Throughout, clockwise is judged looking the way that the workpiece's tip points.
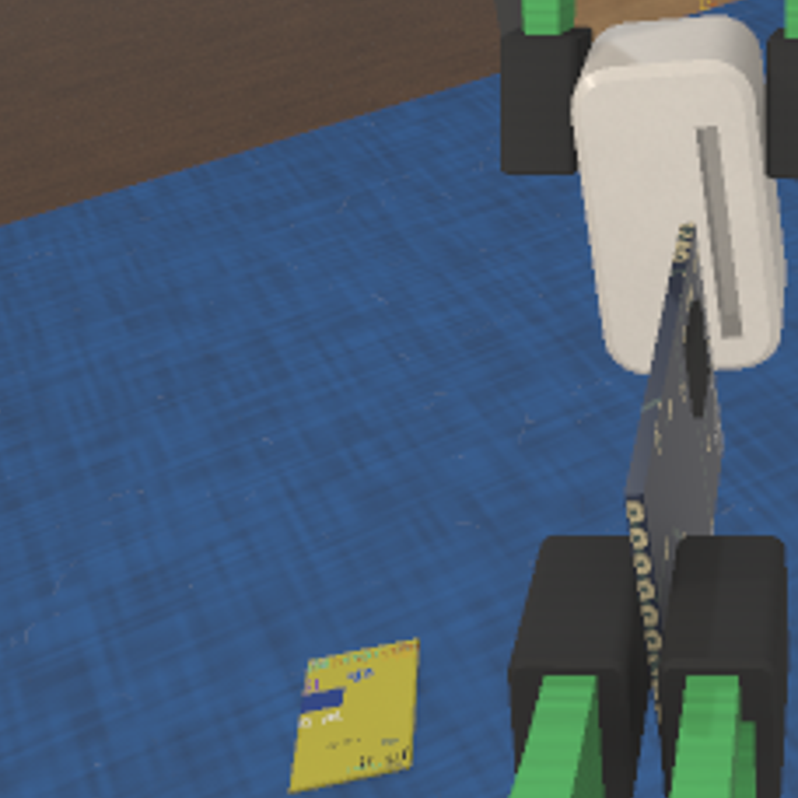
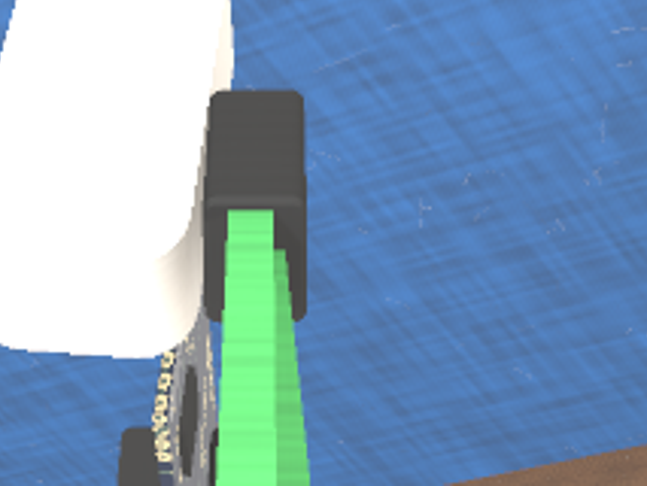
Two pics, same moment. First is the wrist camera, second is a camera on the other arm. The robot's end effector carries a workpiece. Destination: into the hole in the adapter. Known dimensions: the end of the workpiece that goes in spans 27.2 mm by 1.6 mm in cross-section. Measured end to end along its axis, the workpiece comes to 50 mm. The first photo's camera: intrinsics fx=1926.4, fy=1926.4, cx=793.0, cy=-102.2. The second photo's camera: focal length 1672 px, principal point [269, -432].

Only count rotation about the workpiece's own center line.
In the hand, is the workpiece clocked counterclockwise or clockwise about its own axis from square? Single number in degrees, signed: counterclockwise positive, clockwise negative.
4
